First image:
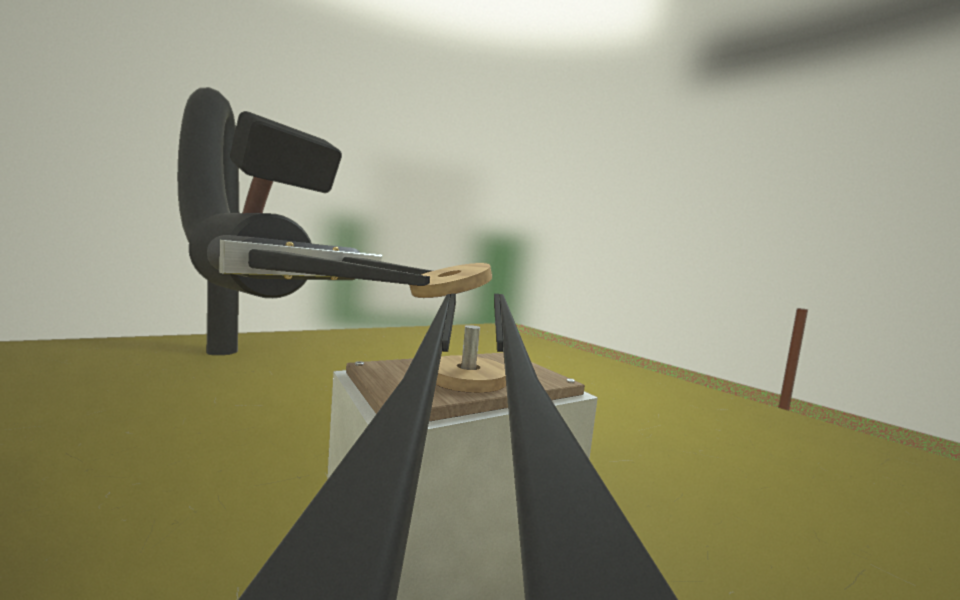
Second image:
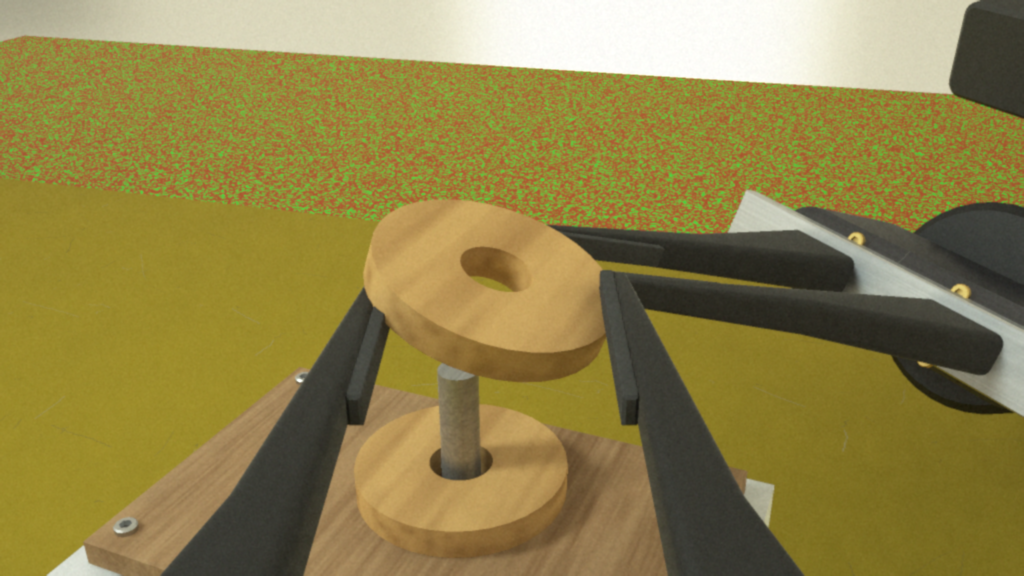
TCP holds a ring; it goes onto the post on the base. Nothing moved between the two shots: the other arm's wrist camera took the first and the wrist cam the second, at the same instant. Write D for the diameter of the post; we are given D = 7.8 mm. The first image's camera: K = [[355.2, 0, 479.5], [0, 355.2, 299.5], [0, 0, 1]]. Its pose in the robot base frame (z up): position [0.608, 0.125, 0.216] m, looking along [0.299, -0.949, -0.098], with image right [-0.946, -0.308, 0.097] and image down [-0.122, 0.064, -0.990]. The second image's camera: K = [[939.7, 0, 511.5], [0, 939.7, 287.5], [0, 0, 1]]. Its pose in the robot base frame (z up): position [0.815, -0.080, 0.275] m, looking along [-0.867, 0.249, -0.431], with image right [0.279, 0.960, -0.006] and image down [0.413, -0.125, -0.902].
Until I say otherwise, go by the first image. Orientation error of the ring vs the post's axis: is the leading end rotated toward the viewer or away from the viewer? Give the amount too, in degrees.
9° away
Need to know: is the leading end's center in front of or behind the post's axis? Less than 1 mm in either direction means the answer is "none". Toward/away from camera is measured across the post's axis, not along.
behind
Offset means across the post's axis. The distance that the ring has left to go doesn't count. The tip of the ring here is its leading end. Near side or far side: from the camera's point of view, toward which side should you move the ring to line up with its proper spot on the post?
Near side
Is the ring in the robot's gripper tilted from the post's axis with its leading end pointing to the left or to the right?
right
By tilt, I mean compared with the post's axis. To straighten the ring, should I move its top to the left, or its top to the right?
Top to the right
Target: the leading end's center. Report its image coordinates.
(452, 285)
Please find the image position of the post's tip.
(472, 326)
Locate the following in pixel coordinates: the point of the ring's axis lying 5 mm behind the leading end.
(450, 276)
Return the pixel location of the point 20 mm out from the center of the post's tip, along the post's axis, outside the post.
(476, 288)
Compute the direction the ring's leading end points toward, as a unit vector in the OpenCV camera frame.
[0.19, 0.95, 0.26]
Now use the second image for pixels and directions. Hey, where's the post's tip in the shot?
(457, 369)
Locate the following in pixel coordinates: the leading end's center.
(486, 298)
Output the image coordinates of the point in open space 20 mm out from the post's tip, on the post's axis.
(454, 273)
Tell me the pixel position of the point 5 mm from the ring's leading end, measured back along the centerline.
(494, 275)
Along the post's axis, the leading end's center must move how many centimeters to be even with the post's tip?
2.03 cm
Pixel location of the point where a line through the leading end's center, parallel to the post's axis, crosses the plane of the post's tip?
(488, 400)
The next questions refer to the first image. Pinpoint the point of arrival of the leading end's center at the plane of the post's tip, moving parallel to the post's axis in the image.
(448, 324)
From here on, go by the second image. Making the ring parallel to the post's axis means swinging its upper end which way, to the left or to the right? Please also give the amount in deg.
17° left
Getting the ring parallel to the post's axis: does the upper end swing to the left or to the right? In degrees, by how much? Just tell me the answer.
17° left
